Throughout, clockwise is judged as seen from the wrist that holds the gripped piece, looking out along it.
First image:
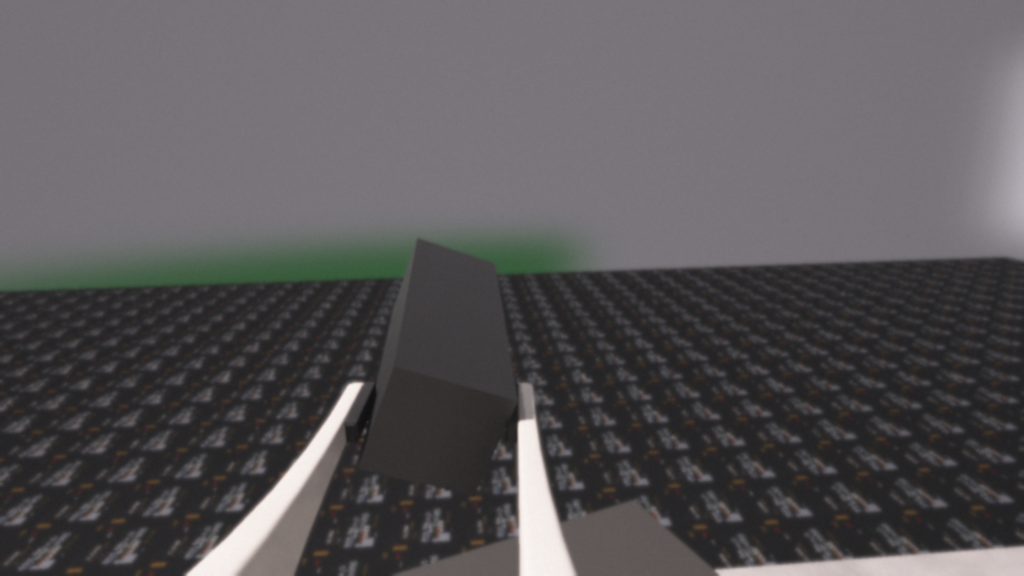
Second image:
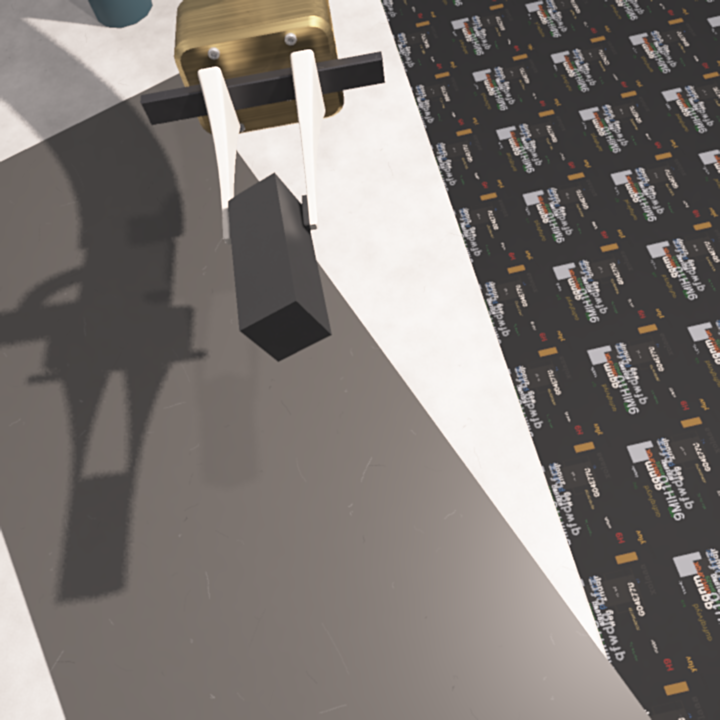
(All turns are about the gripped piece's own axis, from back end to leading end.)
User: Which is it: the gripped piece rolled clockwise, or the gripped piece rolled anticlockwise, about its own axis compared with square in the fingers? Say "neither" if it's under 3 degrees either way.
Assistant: clockwise
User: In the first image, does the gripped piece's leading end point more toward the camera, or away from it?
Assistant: away
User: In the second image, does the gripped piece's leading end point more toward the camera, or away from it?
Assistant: toward
